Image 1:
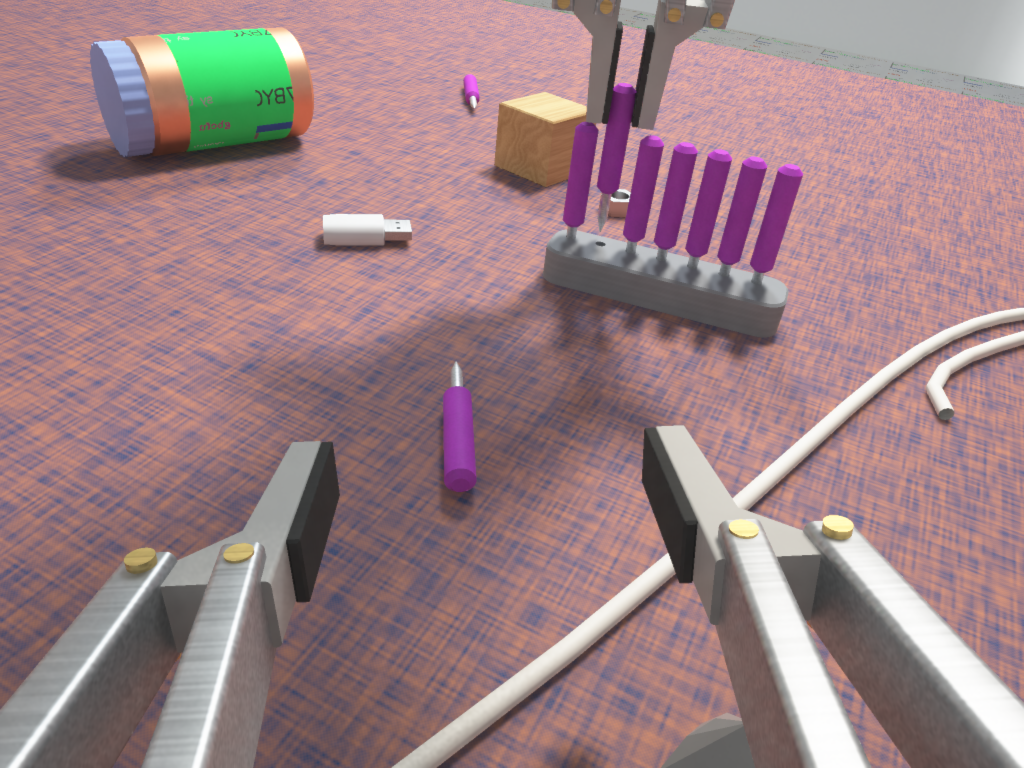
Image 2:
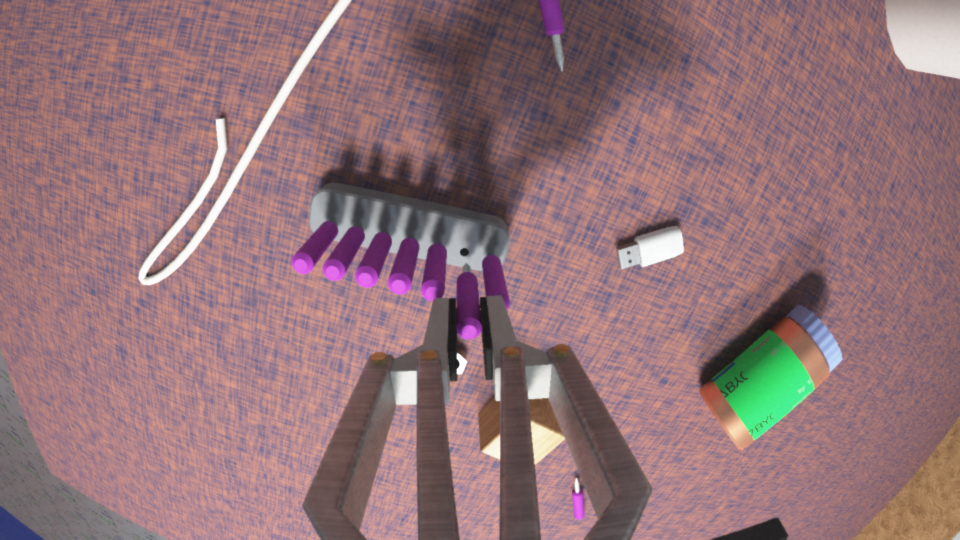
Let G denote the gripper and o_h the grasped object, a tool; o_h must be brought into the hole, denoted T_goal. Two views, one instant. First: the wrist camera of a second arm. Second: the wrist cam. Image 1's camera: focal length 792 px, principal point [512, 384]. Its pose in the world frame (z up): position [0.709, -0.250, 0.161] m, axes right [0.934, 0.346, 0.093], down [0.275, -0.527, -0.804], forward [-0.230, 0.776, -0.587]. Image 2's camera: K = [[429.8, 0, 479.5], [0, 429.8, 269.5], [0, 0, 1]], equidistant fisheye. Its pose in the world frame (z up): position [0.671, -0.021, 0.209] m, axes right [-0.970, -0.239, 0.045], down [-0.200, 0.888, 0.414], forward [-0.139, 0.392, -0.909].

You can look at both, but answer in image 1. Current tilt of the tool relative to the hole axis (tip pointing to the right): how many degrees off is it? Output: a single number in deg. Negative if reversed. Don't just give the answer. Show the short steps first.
Tip at [600, 231]
50 mm back along its center line: [620, 113]
If it were straight, that would be at [620, 113]
The difference has a component of 0.0 px to the right
At about 2.58 px/mm, that's 0.0 / 2.58 = 0.0 mm
Its back end leans asin(0.0 / 50) = 0° that way
Answer: 0

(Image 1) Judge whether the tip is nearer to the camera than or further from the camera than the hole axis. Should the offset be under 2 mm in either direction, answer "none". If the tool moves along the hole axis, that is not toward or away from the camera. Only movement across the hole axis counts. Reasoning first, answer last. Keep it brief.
Image 1: tip at [600, 231], hole at [600, 243]
Image 2: tip at [466, 263], hole at [464, 252]
Let g be the gap along the axis, d the offset away from image 1's camera, and s the offset to the right in image 1
s ≈ -1.1 mm
In image 1 it looks 5.0 mm out along the axis: 0.91 g + 0.43 d = 5.0
In image 2 it looks 5.4 mm out along the axis: 0.38 g + 0.92 d - 0.06 s = 5.4
Solving: g = 3.4 mm, d = 4.4 mm
Answer: Further
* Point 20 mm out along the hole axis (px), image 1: [608, 199]
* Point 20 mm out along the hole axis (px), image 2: [464, 269]
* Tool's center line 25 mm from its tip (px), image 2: [467, 286]
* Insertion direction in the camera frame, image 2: [-0.05, -0.41, 0.91]
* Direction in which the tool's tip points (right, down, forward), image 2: [-0.05, -0.41, 0.91]
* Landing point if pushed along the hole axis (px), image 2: [466, 260]
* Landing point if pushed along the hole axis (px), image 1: [598, 239]

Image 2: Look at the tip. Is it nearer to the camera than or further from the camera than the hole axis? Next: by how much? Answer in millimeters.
Further, 4.4 mm
